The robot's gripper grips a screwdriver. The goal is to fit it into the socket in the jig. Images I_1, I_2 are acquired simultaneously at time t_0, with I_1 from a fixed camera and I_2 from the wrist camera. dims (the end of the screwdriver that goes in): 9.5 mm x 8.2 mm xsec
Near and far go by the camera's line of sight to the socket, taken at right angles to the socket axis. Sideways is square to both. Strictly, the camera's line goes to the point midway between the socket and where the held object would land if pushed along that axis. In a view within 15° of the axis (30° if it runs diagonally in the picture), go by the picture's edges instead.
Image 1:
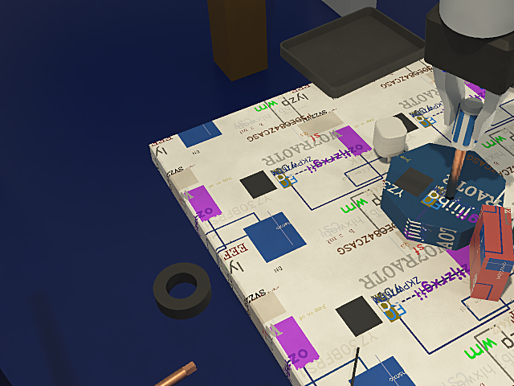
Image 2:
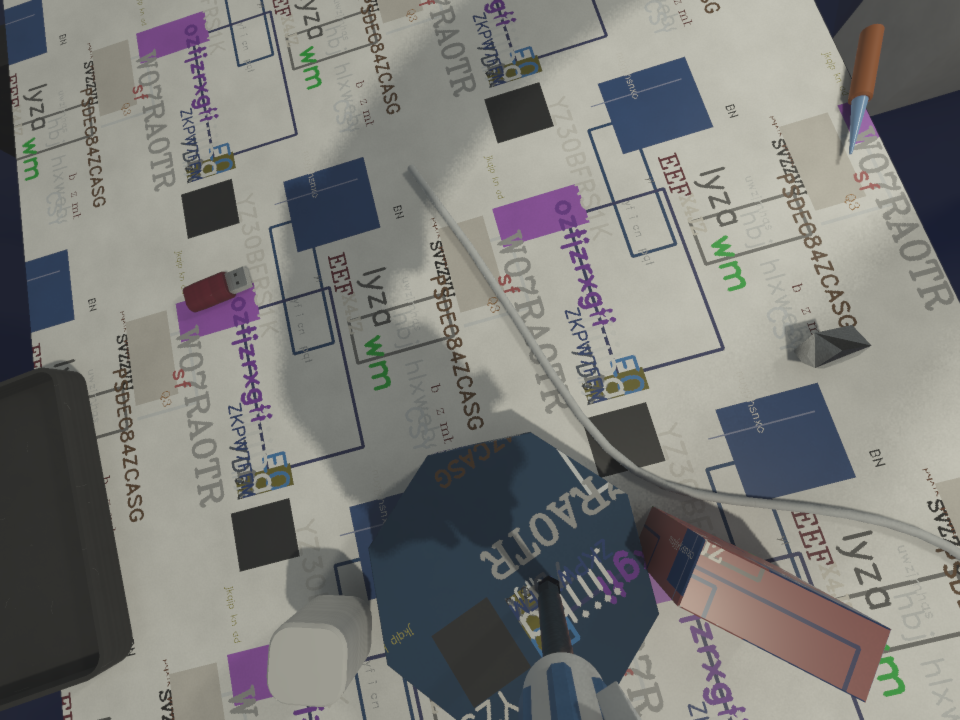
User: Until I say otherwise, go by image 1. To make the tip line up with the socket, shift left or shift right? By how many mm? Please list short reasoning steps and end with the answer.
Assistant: Tip at (449, 194), socket at (449, 196)
Gap along the axis ≈ 2.9 mm
Pushed straight in, it lands at (449, 196)
Its miss has a component of 0.9 px left
Scale that way ≈ 1.03 px/mm
Offset = 0.9 / 1.03 = 0.9 mm
Final answer: 0.9 mm right
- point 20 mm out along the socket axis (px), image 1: (453, 183)
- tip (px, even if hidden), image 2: (548, 591)
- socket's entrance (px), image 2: (549, 587)
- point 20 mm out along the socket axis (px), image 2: (552, 607)
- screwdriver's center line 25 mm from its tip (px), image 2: (552, 618)
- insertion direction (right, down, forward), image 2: [0.10, 0.15, 0.98]
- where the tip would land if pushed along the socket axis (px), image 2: (547, 589)
